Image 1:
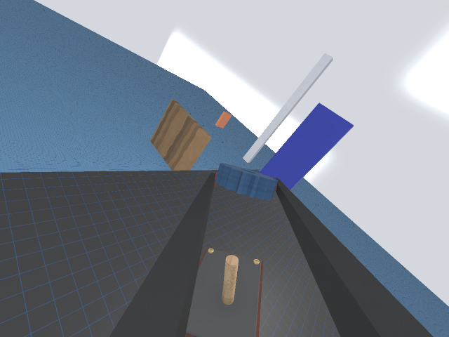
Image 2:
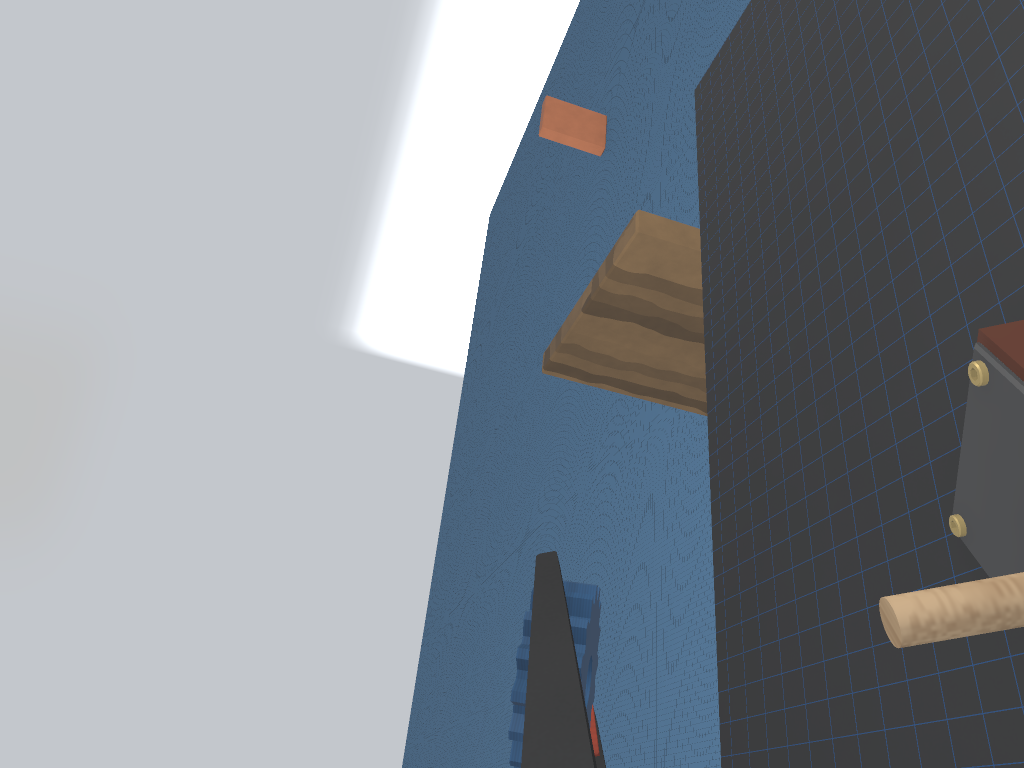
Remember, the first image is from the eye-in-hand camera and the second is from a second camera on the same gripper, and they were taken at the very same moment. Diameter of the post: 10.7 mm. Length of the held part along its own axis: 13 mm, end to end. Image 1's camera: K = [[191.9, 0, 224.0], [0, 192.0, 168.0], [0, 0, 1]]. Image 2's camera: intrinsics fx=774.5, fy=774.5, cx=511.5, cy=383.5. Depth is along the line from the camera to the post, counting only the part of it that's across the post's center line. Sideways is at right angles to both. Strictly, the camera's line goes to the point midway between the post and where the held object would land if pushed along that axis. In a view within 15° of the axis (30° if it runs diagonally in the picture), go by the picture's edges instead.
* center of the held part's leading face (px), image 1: (243, 189)
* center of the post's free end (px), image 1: (232, 259)
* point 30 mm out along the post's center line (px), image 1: (235, 229)
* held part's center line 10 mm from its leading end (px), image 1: (247, 175)
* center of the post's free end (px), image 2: (890, 622)
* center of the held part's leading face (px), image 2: (588, 681)
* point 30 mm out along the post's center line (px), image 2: (751, 646)
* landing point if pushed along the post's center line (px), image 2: (898, 627)
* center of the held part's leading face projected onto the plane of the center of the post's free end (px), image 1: (234, 263)
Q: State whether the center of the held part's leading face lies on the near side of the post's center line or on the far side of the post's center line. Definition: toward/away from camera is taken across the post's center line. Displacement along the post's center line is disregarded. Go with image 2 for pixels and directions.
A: near side
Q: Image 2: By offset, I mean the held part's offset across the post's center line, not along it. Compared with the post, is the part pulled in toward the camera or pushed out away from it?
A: Pulled in
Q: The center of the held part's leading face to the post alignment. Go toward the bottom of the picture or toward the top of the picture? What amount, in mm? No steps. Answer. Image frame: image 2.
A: up, 1 mm
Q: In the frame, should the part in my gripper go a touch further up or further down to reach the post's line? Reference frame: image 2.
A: up
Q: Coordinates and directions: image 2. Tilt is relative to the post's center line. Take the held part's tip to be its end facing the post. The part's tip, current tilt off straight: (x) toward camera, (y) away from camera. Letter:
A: x
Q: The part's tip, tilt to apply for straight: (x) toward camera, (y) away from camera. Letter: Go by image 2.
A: y
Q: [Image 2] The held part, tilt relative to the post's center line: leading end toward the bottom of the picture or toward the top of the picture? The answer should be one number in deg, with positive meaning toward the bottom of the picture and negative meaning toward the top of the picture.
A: 18
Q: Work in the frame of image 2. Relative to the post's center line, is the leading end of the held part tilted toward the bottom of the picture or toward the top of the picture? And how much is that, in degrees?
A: down, 18 degrees
